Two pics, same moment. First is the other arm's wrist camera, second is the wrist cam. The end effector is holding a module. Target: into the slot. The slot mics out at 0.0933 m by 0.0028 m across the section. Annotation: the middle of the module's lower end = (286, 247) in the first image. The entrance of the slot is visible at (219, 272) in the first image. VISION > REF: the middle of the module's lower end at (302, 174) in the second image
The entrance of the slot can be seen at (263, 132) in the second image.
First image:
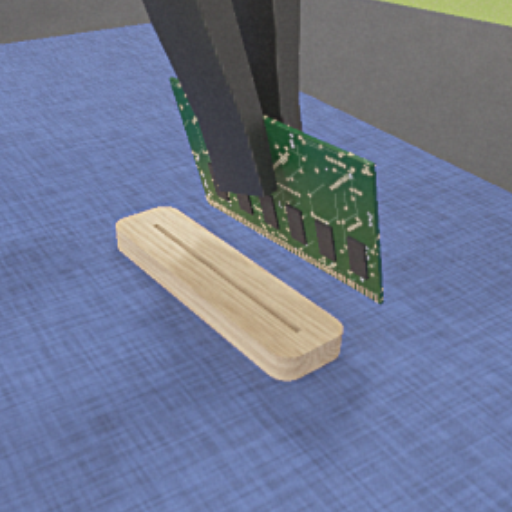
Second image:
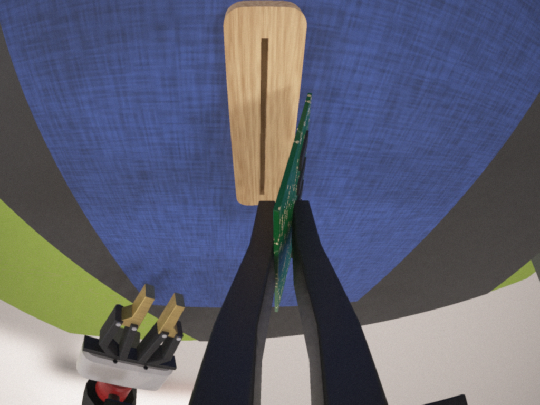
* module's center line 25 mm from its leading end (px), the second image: (292, 215)

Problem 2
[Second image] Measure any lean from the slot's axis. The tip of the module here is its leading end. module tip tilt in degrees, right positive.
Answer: 18

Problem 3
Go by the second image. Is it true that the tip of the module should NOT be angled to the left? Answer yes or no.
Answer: no
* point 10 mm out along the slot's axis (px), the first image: (219, 249)
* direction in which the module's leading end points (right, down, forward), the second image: [0.24, -0.78, 0.58]
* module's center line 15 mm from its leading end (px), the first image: (280, 216)
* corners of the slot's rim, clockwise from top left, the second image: (261, 41), (268, 41), (264, 193), (259, 193)
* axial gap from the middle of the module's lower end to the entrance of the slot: 12.0 mm

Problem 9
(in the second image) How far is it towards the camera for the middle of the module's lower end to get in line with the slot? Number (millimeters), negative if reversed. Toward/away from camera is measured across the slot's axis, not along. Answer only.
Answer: 19.5

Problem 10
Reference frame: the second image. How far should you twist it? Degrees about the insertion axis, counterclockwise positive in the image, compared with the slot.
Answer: -3

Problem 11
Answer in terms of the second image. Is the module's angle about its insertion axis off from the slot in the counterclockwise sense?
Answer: Yes.
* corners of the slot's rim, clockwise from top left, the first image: (153, 226), (159, 224), (300, 328), (294, 331)
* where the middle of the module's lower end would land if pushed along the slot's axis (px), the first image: (284, 275)
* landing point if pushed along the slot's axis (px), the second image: (299, 157)

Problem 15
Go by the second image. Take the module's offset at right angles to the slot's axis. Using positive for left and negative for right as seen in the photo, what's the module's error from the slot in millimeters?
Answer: -15.9 mm
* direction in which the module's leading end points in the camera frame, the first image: [0.23, 0.59, 0.77]

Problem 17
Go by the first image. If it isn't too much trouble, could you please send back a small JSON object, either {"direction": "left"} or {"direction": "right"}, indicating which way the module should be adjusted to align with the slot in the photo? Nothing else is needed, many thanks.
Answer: {"direction": "left"}

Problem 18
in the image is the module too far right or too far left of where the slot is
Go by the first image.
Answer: too far right

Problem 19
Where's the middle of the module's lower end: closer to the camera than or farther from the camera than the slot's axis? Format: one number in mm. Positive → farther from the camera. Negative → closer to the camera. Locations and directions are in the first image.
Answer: -0.6
